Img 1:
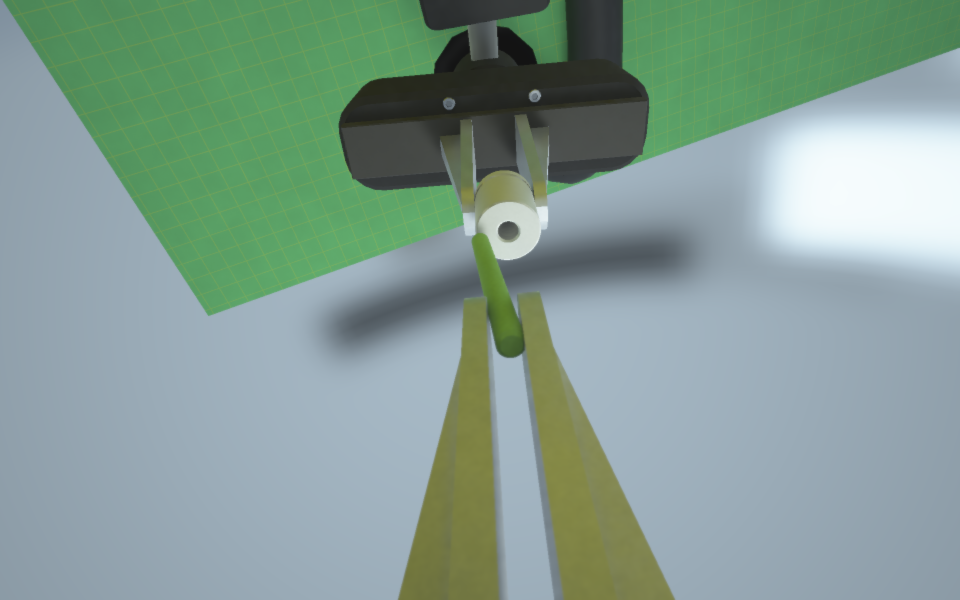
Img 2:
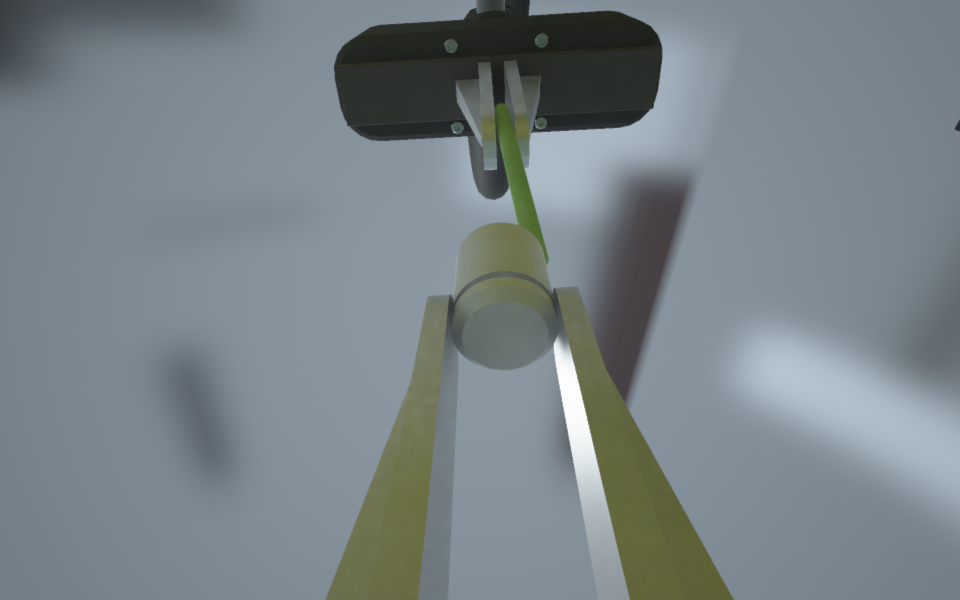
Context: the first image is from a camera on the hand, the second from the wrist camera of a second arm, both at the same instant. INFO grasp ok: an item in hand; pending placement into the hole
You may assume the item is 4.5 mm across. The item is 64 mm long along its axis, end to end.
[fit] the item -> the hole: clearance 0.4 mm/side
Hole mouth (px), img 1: (508, 231)
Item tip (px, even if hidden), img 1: (480, 240)
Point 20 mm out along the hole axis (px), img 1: (513, 270)
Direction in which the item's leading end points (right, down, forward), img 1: [-0.07, -0.35, 0.94]
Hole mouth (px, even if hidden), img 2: (500, 261)
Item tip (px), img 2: (538, 263)
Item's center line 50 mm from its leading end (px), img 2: (506, 135)
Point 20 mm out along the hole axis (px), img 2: (497, 217)
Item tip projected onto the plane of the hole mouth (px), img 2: (538, 265)
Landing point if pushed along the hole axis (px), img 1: (480, 239)

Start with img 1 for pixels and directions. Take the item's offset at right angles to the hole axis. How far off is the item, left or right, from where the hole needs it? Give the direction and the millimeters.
7.5 mm left

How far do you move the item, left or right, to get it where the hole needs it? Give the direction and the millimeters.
7.5 mm right

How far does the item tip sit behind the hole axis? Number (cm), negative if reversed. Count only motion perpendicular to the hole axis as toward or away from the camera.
0.14

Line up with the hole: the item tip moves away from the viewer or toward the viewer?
Toward

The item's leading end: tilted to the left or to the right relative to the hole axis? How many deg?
Left, 4°

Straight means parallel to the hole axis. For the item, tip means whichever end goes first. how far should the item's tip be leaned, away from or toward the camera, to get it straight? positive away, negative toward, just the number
-13°

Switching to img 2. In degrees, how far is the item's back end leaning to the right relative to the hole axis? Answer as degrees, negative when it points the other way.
-3
